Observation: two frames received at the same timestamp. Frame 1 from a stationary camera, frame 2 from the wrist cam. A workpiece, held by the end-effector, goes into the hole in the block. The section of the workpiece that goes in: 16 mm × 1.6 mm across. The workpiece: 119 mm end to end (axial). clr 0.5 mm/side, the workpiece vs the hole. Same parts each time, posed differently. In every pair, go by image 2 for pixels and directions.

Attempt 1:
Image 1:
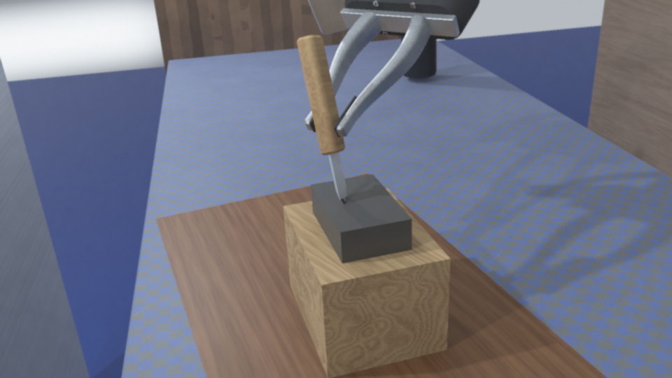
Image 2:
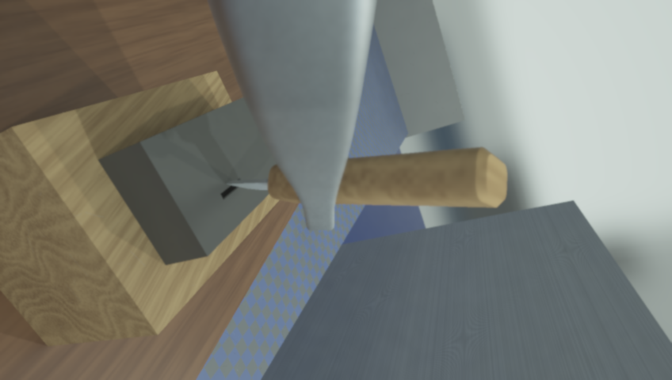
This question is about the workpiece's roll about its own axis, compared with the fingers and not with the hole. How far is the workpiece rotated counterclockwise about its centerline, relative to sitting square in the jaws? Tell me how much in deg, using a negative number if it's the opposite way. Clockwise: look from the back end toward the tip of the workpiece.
12
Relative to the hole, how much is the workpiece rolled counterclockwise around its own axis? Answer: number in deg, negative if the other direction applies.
-38
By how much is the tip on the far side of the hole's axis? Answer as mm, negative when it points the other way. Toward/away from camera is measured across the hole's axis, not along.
2.1
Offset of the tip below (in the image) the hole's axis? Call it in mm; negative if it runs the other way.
-0.5
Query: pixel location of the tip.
(237, 185)
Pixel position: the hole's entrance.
(232, 188)
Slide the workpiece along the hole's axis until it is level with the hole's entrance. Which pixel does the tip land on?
(234, 186)
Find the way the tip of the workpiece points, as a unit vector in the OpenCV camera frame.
[-0.76, 0.01, 0.65]
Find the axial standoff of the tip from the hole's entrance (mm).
1.6

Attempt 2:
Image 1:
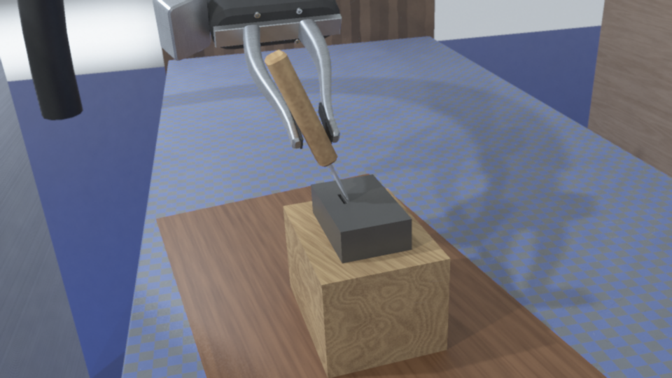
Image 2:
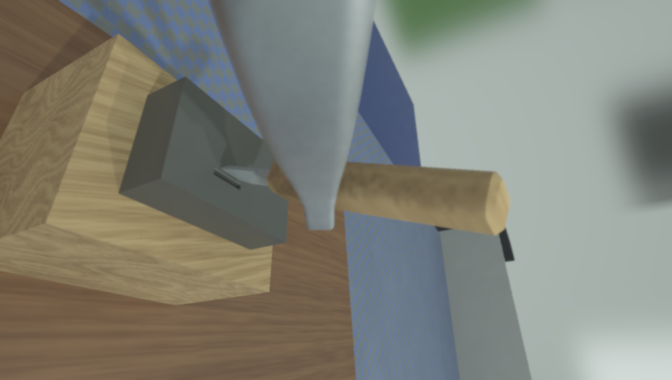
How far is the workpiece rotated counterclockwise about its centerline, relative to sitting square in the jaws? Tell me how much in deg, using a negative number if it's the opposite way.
0
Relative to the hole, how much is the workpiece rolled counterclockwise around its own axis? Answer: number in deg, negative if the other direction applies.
0
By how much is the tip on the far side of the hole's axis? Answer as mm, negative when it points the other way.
2.3
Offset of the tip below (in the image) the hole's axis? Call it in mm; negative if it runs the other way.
-2.2
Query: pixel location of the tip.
(230, 173)
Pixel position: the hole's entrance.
(228, 179)
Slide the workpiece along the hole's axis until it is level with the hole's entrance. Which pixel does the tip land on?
(229, 174)
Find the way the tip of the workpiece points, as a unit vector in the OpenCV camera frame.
[-0.81, -0.10, 0.58]
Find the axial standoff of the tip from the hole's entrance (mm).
0.5

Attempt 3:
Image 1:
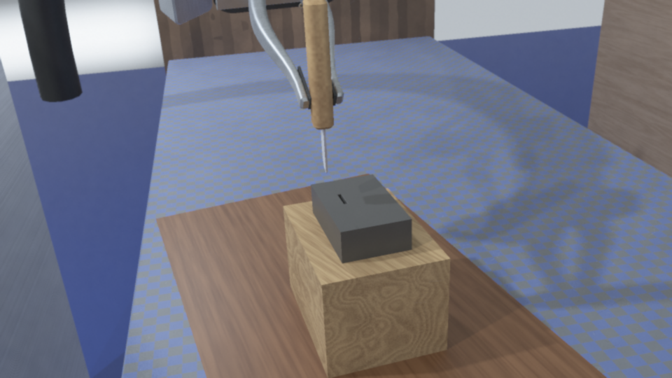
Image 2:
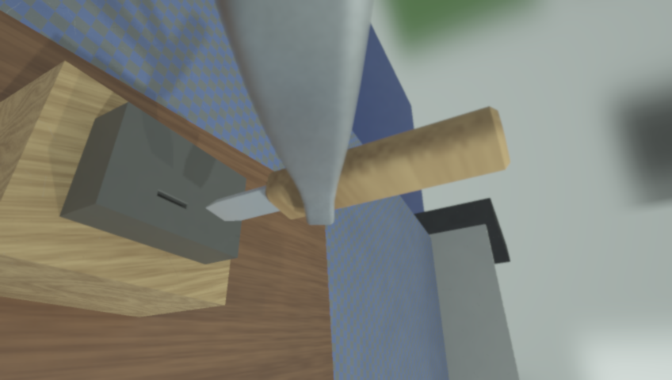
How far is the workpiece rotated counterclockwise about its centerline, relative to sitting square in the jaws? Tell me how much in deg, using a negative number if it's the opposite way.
-8
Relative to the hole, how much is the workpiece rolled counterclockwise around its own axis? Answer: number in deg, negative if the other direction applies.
-8
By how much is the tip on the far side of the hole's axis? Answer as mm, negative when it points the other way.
-4.7
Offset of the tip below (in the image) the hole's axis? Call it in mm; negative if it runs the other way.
11.8
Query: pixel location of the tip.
(215, 213)
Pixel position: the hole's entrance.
(173, 199)
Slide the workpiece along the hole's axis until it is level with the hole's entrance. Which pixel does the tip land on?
(173, 225)
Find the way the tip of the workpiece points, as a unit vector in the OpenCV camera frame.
[-0.88, 0.23, 0.41]
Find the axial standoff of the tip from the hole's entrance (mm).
26.7

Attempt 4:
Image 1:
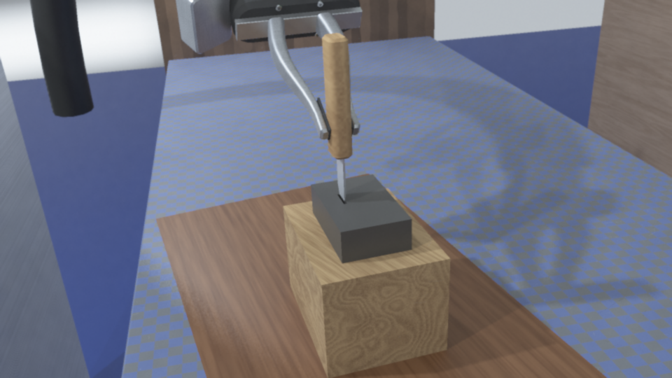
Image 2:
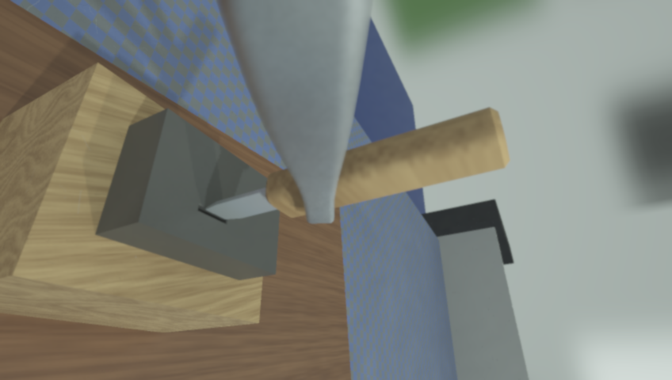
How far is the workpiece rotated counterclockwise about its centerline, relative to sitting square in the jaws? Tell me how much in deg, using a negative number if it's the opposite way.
0
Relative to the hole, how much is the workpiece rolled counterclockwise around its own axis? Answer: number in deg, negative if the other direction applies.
0
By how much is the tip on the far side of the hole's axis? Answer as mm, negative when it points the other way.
0.0
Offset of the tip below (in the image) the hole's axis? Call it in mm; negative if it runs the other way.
0.0
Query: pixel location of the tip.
(215, 213)
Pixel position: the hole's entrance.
(213, 214)
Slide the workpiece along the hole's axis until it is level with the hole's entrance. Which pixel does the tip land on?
(213, 214)
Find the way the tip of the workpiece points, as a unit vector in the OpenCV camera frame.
[-0.88, 0.23, 0.41]
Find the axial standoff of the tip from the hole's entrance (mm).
1.3

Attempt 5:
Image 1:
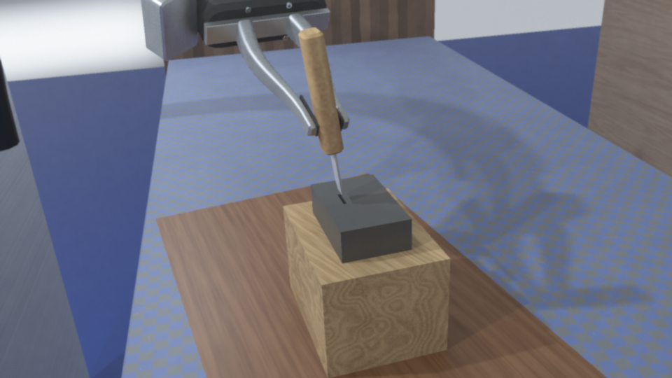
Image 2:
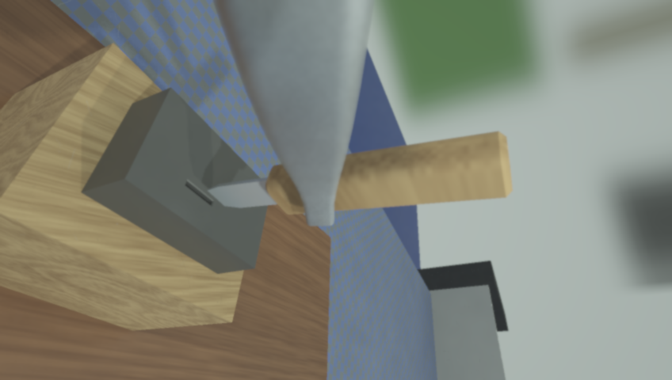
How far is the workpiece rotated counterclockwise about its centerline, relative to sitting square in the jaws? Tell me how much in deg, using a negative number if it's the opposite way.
-12
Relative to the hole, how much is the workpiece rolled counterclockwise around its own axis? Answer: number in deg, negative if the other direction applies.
-2
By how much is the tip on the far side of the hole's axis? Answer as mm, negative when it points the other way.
0.6
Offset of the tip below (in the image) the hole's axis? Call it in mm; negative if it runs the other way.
3.7
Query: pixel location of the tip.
(216, 197)
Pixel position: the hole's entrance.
(200, 193)
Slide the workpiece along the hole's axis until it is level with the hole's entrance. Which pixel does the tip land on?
(203, 201)
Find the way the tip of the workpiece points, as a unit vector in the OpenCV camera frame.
[-0.89, 0.10, 0.44]
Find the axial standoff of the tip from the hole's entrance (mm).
7.7

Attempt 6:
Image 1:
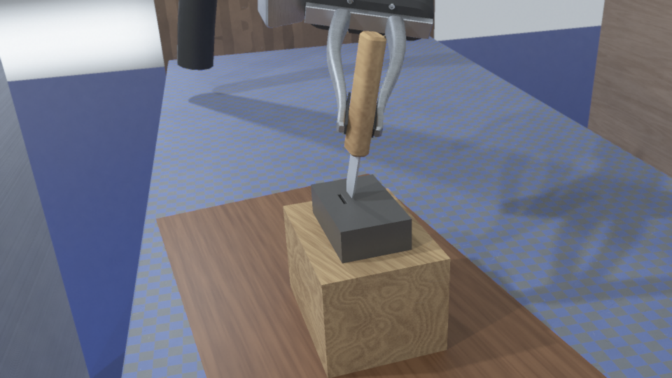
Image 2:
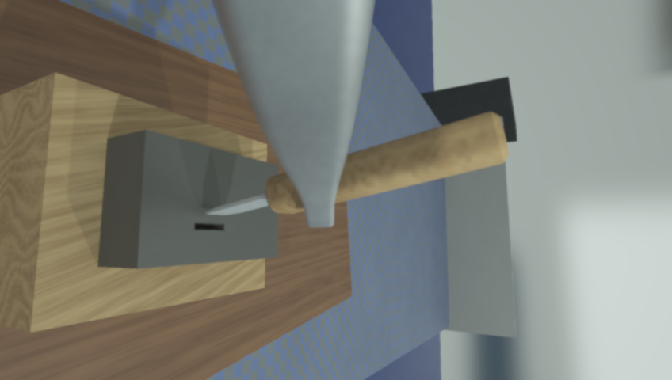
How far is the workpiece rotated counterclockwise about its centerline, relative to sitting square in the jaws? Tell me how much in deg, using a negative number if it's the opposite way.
19
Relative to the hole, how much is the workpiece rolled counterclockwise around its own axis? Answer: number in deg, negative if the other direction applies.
2
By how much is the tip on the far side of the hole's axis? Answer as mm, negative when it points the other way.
0.7
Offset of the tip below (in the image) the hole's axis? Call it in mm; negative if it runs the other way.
-5.6
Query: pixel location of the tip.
(215, 213)
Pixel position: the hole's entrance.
(210, 226)
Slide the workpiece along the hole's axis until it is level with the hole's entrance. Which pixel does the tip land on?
(211, 213)
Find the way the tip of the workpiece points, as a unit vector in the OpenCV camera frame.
[-0.88, 0.23, 0.41]
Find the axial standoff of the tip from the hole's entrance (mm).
2.4
